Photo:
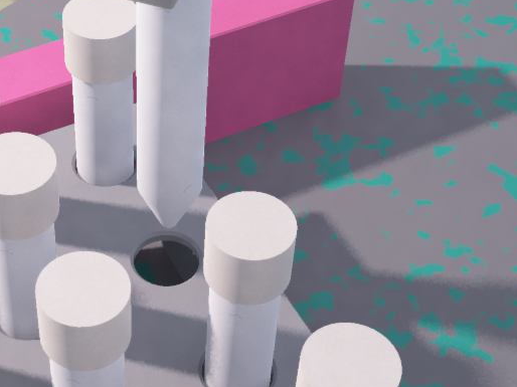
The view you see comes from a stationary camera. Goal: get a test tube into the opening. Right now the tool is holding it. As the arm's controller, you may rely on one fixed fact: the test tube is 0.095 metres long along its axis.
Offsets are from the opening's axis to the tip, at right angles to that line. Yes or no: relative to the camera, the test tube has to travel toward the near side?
No
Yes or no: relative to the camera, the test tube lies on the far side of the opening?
No
